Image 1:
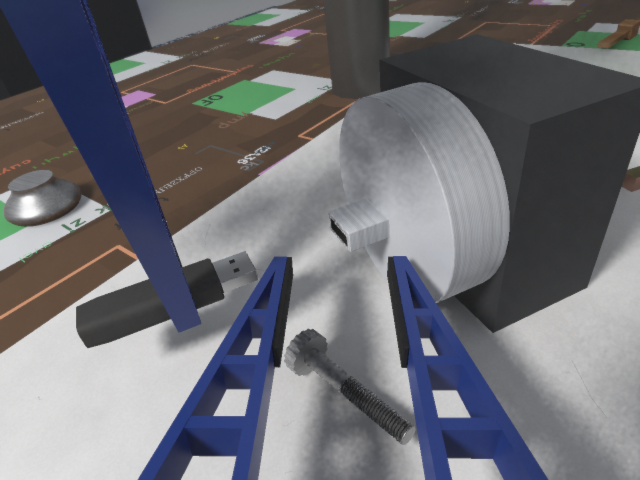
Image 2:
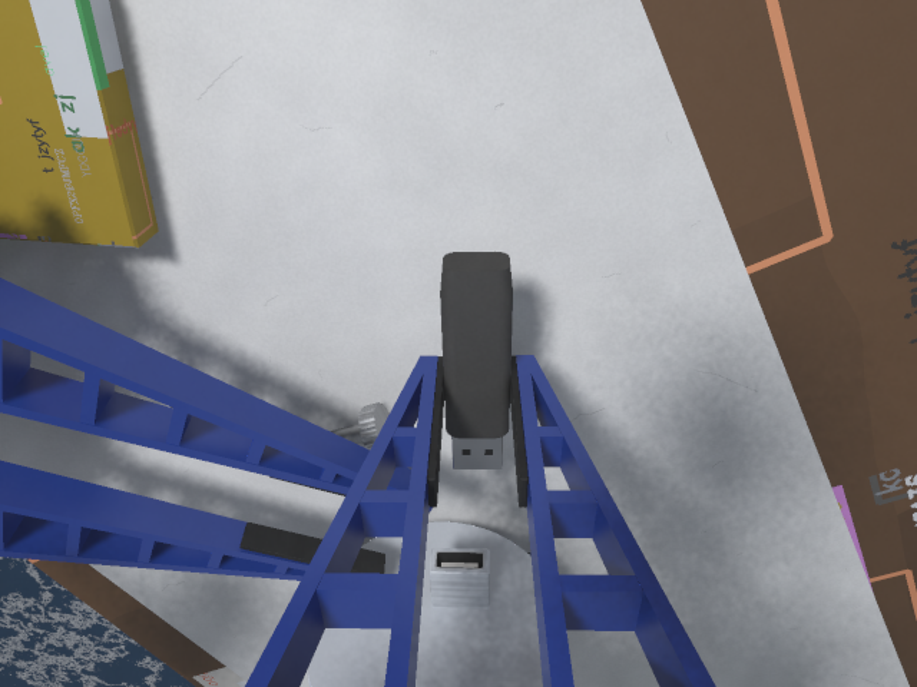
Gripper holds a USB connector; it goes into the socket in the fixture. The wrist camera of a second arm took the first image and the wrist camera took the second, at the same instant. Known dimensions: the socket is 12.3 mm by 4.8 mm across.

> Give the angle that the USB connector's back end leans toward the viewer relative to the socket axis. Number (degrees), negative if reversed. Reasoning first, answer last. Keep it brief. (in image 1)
If it were straight, the USB connector would be seen about 84° from end-on
It's seen about 84° from end-on
Its back end leans 84 - 84 = 0°
Answer: 0
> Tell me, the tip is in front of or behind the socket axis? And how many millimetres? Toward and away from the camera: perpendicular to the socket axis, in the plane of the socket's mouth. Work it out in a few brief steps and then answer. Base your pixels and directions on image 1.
Image 1: tip at [252, 265], socket at [338, 231]
Image 2: tip at [477, 463], socket at [459, 560]
Let g be the gap along the axis, d the offset away from image 1's camera, and s the offset downward in image 1
s ≈ 0.6 mm
In image 1 it looks 30.9 mm out along the axis: 0.95 g + 0.31 d = 30.9
In image 2 it looks 5.1 mm across the axis (right is positive): 0.82 d - 0.57 s = 5.1
Solving: g = 30.4 mm, d = 6.6 mm
Answer: 6.6 mm behind
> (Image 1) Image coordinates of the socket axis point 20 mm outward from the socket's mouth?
[283, 251]
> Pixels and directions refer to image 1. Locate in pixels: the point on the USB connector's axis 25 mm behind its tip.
[177, 292]
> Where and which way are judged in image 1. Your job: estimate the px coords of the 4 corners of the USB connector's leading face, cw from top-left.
[245, 250], [256, 269], [259, 280], [248, 260]
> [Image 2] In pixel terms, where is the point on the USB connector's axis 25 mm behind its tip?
[477, 380]
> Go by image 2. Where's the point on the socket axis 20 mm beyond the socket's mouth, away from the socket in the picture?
[458, 506]
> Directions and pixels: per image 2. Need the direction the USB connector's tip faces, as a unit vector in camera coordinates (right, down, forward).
[0.02, 0.85, 0.53]
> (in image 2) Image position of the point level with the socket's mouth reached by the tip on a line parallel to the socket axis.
[478, 546]
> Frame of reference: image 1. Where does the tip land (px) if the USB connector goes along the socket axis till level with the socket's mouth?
[333, 235]
